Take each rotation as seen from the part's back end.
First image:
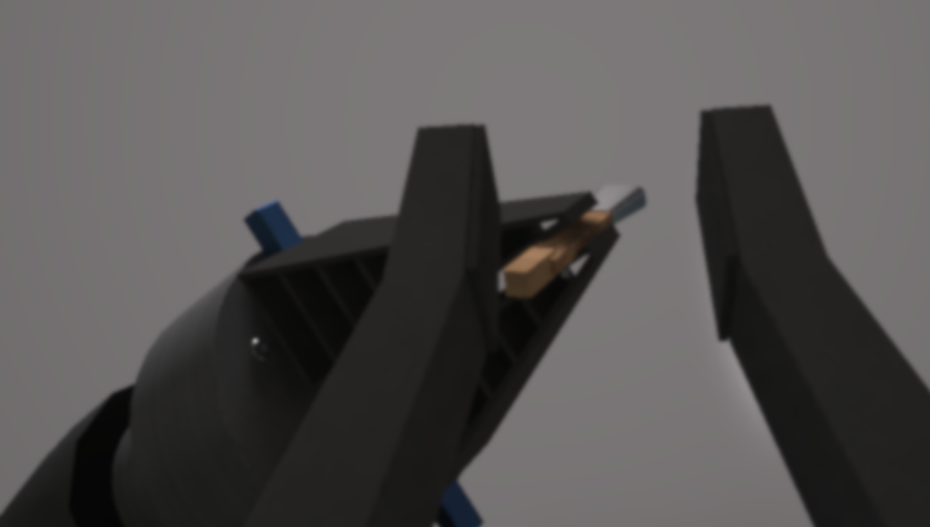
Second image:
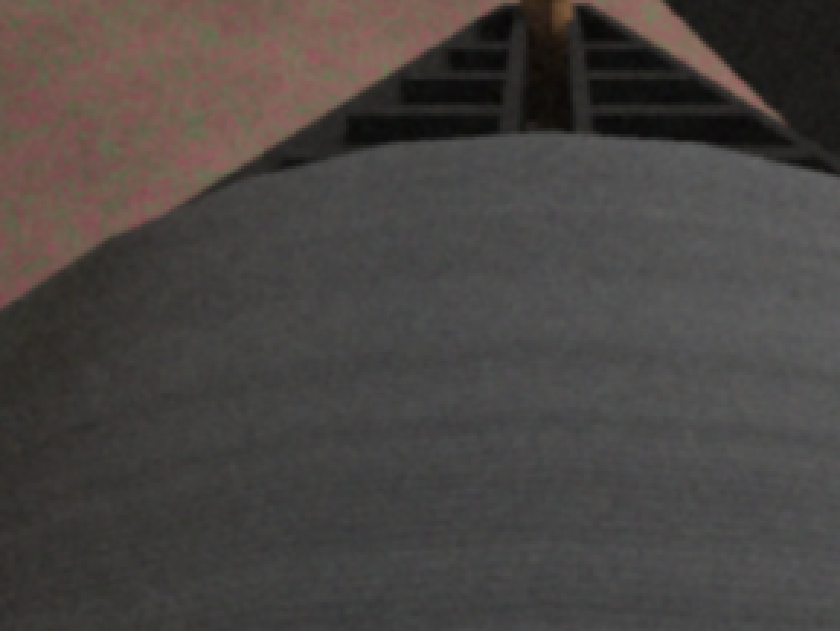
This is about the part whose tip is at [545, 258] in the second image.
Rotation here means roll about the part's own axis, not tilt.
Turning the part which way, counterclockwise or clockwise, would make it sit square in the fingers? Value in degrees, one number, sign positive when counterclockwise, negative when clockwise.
-32
